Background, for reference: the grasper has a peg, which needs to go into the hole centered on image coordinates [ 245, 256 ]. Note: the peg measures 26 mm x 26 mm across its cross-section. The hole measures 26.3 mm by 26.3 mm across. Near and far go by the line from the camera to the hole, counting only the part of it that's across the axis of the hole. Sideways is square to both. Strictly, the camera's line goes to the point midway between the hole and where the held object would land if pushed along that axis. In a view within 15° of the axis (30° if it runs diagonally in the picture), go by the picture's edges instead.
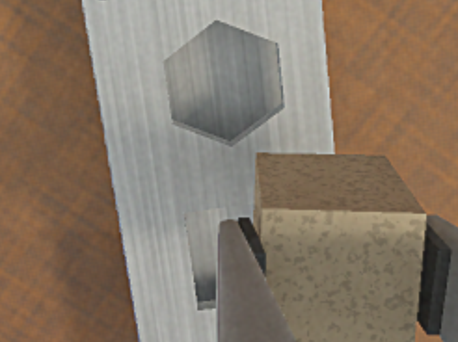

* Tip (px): (316, 213)
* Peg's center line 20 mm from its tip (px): (325, 244)
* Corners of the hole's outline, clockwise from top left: (183, 212), (295, 198), (305, 298), (197, 310)
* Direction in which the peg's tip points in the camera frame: [0.17, -0.27, 0.95]
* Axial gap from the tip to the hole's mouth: 21 mm
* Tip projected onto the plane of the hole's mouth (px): (300, 182)
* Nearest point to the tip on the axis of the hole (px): (254, 293)

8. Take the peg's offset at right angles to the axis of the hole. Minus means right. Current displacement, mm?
-18 mm

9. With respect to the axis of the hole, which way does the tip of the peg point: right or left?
Right

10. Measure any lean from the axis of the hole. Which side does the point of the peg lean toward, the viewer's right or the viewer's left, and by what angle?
The viewer's right, 4°

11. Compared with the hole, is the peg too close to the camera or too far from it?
Too close

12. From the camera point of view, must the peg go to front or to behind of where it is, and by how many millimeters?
To behind, 13 mm

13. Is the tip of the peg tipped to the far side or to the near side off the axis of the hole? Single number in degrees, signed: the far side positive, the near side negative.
5

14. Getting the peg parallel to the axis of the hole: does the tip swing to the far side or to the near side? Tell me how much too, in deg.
Near side, 5°

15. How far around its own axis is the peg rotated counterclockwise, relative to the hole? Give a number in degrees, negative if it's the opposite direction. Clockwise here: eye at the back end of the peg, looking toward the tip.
-8

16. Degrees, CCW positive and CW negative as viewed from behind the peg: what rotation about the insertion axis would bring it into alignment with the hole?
8°
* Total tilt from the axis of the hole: 6°
